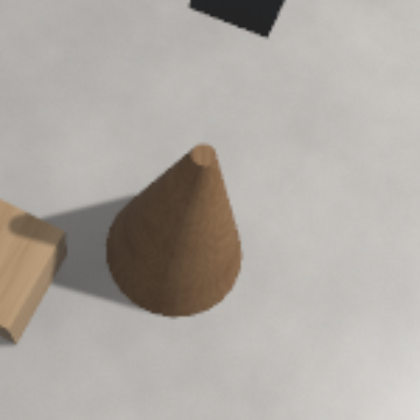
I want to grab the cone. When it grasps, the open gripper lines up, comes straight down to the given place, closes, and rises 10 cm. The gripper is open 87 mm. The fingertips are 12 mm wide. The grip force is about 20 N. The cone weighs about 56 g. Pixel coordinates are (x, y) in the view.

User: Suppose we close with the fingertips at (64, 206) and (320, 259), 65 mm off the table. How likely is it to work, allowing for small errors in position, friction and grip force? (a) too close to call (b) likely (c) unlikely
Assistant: c
